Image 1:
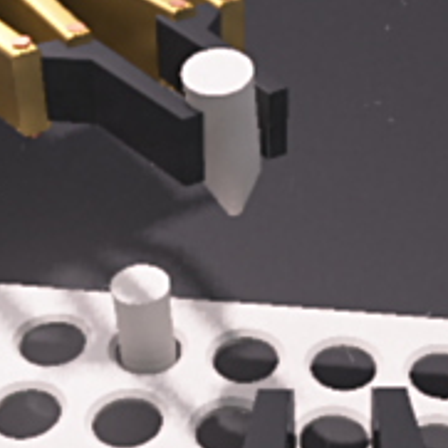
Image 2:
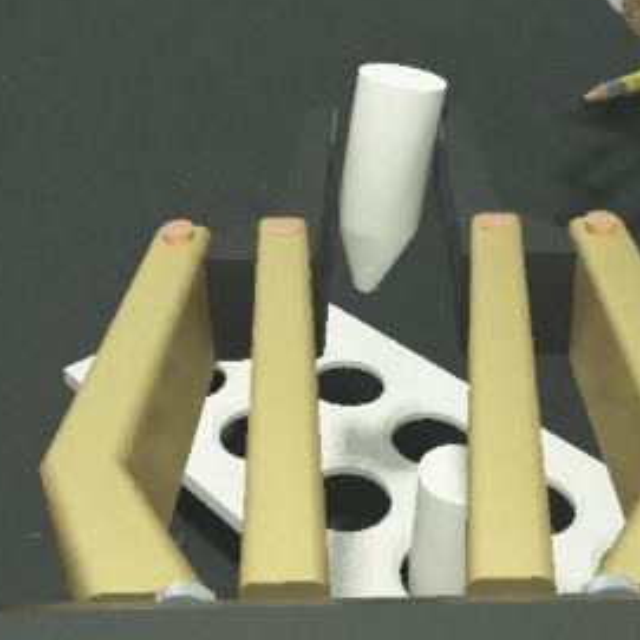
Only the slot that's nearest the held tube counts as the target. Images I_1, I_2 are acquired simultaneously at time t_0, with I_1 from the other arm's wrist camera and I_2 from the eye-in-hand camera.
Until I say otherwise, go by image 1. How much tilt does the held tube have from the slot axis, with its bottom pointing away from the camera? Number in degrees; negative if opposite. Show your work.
If it were straight, the held tube would be seen about 53° from end-on
It's seen about 47° from end-on
Its tail end leans 53 - 47 = 6° closer to the camera, so its bottom points farther from the camera
Final answer: 6

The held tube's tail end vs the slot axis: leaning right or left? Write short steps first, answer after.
Bottom at (234, 209)
30 mm back along its center line: (222, 116)
If it were straight, that would be at (228, 107)
The difference has a component of 6.4 px left
At about 4.2 px/mm, that's 6.4 / 4.2 = 1.5 mm
Its tail end leans asin(1.5 / 30) = 3° that way, so its bottom points right
Final answer: Left
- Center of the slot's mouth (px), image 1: (245, 355)
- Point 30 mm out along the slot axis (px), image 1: (241, 275)
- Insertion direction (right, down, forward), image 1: [-0.01, 0.67, 0.74]
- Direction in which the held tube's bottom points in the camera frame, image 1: [0.03, 0.58, 0.81]
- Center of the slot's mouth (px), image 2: (347, 491)
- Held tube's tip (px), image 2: (364, 286)
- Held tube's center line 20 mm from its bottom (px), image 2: (381, 192)
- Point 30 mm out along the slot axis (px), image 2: (354, 377)
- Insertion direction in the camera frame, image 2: [-0.06, 0.92, 0.39]
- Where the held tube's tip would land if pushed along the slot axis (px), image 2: (351, 492)
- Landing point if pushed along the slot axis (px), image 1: (242, 355)

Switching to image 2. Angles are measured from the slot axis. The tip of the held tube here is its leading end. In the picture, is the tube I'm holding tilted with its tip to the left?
Yes

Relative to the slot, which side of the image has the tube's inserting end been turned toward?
Left
